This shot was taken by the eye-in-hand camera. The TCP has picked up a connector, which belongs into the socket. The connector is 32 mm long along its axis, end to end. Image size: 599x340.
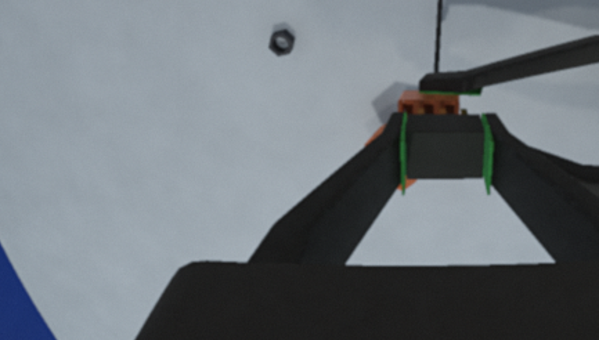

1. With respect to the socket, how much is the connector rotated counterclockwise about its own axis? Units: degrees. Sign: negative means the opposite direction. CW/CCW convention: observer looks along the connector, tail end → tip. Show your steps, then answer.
Across its tip, its midline runs from (417, 121) to (466, 121)
Matched to the socket, that would run from (417, 121) to (466, 121)
So it's rolled about 0°
Final answer: 0
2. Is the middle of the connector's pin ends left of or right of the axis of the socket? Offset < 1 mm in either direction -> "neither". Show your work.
Tip at (442, 121), socket at (428, 119)
Gap along the axis ≈ 1.2 mm
Pushed straight in, it lands at (442, 120)
Its miss has a component of 13.9 px right
Scale that way ≈ 2.62 px/mm
Offset = 13.9 / 2.62 = 5.3 mm
Final answer: right
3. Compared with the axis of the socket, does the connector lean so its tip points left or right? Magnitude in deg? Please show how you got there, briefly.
Tip at (442, 121)
30 mm back along its center line: (444, 153)
If it were straight, that would be at (438, 147)
The difference has a component of 7.8 px right
At about 3.1 px/mm, that's 7.8 / 3.1 = 2.5 mm
Its tail end leans asin(2.5 / 30) = 5° that way, so its tip points left
Final answer: left, 5°
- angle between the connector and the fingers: 0°
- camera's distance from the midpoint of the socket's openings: 18.7 cm
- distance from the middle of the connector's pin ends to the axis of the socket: 5.3 mm
